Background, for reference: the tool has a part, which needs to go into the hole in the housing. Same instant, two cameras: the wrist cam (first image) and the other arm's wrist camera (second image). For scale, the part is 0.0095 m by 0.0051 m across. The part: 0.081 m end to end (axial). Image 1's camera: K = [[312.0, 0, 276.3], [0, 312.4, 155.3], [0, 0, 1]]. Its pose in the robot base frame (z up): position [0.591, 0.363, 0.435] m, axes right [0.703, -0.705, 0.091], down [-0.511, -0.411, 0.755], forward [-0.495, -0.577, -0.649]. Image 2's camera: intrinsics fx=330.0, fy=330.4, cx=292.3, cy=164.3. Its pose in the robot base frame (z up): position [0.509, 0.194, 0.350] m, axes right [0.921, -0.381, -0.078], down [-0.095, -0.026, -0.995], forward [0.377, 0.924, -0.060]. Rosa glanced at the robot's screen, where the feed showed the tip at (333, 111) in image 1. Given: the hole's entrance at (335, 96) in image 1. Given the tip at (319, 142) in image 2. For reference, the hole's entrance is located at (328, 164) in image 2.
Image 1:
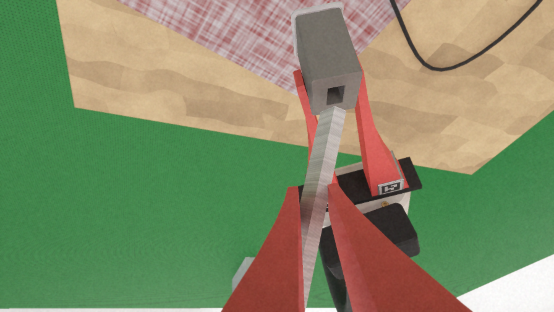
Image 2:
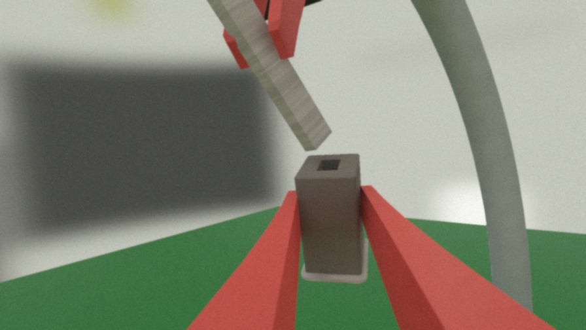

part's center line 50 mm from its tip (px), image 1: (303, 247)
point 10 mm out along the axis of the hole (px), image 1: (341, 117)
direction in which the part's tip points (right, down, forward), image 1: [0.23, -0.95, 0.21]
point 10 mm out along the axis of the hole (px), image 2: (326, 134)
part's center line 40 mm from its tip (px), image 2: (247, 27)
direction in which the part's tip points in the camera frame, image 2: [0.53, 0.77, 0.35]
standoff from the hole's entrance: 7.3 mm
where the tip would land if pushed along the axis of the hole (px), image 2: (321, 163)
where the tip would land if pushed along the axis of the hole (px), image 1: (328, 95)
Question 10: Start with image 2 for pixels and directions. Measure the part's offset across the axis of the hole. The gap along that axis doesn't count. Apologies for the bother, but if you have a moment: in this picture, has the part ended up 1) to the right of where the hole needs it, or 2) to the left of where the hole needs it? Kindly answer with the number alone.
2
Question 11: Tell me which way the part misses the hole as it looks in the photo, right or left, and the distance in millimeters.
Left, 2.5 millimeters
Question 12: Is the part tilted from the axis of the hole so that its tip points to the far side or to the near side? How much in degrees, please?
far side, 7.9 deg
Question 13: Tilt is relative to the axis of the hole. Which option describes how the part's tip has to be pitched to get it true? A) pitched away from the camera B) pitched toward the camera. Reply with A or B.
B
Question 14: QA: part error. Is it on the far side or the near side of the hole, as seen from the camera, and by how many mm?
Far side, 1.7 mm
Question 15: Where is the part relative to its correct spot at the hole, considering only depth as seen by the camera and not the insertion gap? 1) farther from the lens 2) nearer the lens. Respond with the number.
1
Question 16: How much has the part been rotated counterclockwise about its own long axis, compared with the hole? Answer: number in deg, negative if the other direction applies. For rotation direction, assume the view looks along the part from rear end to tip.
-32.0
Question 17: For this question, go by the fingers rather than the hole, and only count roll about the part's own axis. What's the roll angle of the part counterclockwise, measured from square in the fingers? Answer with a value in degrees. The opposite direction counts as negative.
-30.8
